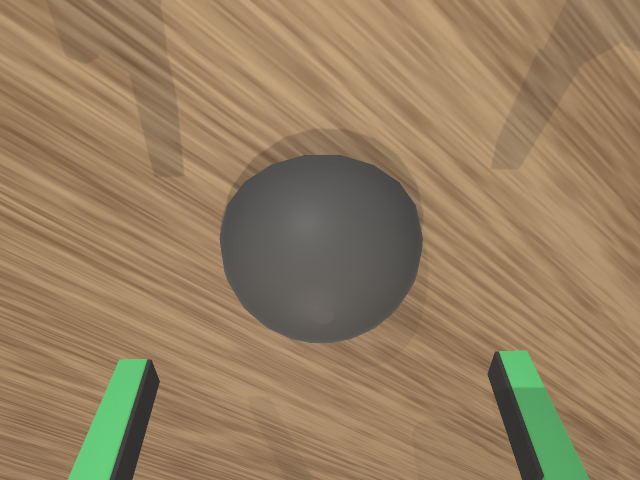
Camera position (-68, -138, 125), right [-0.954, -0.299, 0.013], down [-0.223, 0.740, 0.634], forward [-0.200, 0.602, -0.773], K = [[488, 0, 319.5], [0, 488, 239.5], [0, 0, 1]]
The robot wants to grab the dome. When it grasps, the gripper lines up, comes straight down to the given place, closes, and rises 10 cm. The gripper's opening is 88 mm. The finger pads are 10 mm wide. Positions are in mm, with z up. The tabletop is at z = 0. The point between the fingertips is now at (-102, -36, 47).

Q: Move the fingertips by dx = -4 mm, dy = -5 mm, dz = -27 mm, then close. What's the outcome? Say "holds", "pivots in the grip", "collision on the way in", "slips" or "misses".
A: slips
